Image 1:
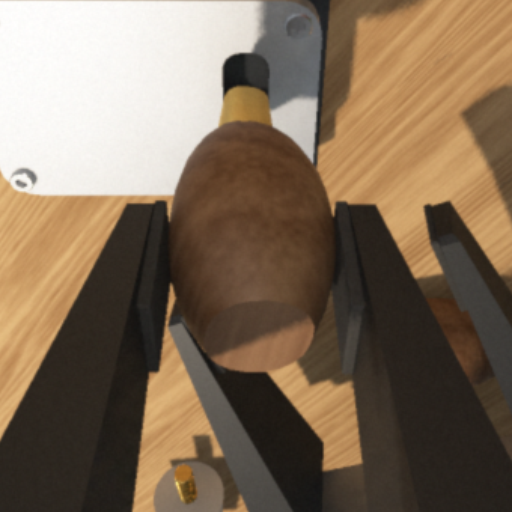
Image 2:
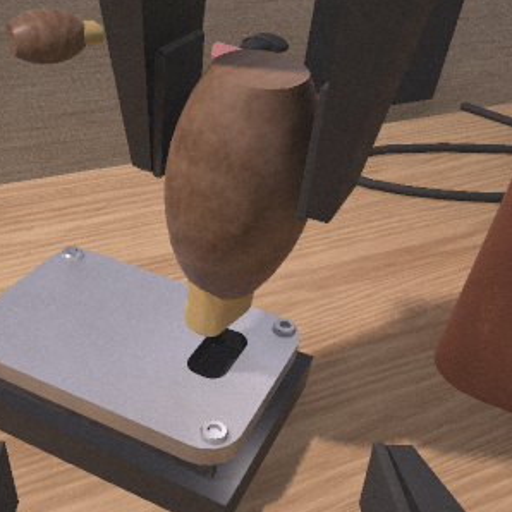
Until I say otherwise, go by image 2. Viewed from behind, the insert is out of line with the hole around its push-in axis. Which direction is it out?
Clockwise

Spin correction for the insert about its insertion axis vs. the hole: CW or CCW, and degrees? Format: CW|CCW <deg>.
CCW 11

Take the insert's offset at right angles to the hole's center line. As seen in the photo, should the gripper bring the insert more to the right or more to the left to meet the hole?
It should bring it more to the right.

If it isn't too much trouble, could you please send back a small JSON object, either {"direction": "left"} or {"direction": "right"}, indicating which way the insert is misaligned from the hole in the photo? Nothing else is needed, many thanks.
{"direction": "left"}

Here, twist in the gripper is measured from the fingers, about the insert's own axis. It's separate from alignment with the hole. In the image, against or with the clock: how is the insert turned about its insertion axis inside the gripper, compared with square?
with the clock

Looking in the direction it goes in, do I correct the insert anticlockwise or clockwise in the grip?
anticlockwise

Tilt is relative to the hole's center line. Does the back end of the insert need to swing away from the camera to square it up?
Yes

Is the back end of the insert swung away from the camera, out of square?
No

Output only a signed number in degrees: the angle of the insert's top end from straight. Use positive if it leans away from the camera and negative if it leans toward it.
-3

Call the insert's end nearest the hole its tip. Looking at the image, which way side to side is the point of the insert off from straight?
Left

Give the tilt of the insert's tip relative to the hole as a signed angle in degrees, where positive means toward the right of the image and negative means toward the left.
-3°

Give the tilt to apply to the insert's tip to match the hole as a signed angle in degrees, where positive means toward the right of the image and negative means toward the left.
+3°
